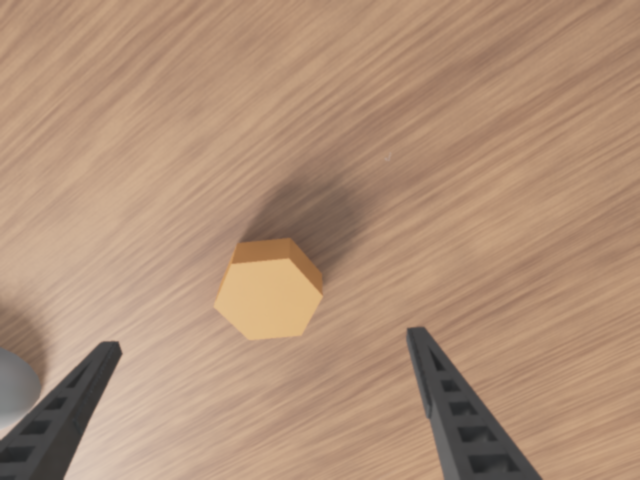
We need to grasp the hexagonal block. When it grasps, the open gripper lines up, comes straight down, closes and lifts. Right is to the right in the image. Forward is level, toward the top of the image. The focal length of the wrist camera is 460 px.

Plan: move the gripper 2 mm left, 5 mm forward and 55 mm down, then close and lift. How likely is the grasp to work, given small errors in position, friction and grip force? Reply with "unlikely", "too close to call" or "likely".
unlikely

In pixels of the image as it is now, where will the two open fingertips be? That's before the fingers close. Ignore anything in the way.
(167, 226) and (372, 217)

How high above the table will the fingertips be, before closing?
5 mm

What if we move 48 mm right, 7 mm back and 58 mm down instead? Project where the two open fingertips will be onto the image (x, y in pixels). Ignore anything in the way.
(311, 249) and (505, 240)

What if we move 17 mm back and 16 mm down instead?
(152, 351) and (391, 340)

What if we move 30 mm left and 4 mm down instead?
(8, 338) and (286, 325)

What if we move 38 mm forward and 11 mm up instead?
(59, 235) and (434, 217)

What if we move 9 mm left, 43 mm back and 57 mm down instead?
(172, 330) and (349, 322)

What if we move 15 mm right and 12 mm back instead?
(186, 379) and (456, 367)

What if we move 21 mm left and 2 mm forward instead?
(35, 341) and (323, 328)
